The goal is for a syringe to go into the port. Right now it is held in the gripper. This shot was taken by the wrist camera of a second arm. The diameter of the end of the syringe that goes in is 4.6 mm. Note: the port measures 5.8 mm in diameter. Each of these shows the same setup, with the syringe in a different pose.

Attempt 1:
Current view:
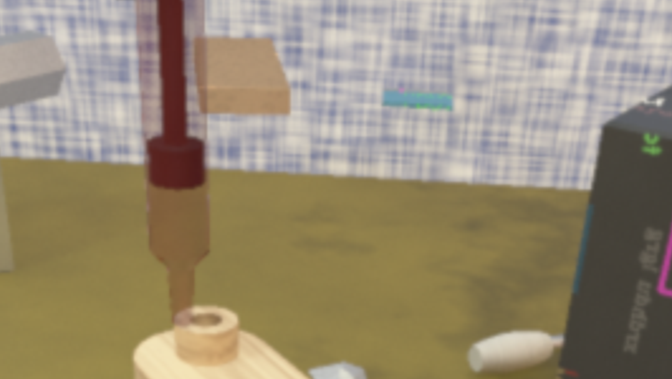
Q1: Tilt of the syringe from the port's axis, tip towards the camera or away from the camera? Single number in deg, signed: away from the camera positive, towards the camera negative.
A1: 0.0
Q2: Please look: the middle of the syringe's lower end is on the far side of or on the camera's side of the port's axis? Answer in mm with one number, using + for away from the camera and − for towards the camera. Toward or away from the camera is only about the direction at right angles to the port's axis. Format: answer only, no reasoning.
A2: -1.3
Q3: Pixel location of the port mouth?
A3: [206, 319]
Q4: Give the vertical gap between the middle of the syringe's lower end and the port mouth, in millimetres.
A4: 0.1 mm

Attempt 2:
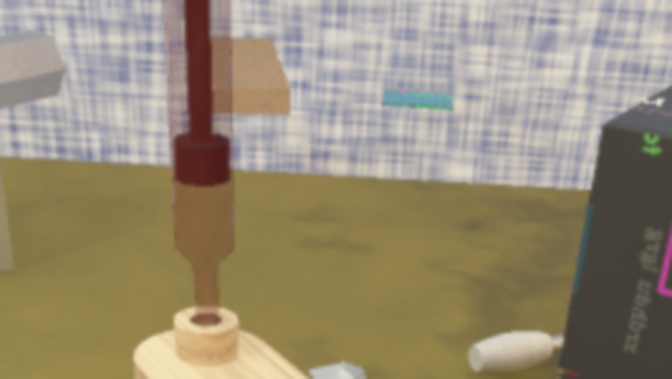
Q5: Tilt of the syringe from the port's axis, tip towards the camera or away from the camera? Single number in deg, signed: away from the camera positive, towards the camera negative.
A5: -0.1
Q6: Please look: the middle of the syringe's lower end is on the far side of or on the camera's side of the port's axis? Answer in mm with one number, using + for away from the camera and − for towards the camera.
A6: -0.3
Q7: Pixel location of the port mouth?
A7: [206, 319]
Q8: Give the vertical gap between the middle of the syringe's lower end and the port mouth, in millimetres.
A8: 0.3 mm

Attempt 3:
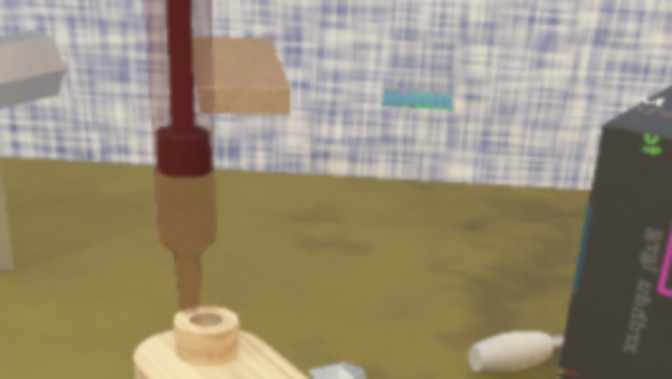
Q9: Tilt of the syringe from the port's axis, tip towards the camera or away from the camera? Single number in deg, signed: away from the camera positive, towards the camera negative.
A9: 0.0
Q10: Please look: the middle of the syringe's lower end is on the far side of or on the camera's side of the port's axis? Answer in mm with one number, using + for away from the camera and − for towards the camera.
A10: 4.3
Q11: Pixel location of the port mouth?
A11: [206, 319]
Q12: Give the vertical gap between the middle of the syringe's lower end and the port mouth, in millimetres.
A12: 0.1 mm

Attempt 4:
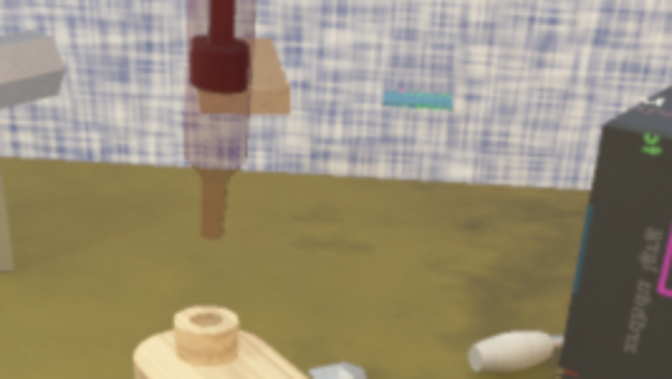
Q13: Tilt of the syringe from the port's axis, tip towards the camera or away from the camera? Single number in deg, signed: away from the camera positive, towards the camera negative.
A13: 3.5
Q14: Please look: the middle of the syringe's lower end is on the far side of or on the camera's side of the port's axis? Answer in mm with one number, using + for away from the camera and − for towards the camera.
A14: 1.3
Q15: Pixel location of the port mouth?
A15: [206, 319]
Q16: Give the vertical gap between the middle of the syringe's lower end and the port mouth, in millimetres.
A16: 14.8 mm
